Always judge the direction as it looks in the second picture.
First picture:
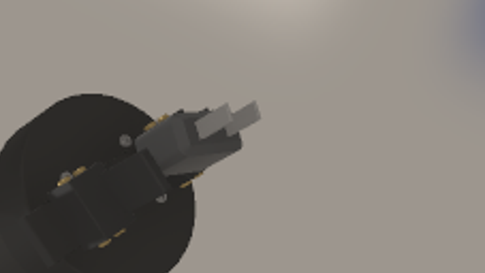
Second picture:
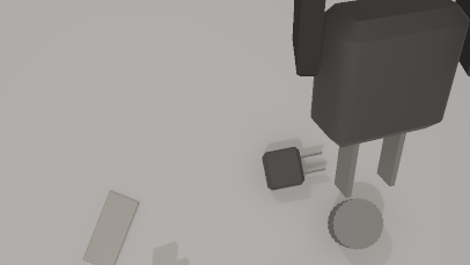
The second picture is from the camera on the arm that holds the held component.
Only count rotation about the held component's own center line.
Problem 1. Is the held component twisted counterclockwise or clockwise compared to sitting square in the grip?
counterclockwise

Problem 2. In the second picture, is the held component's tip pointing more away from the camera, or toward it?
away
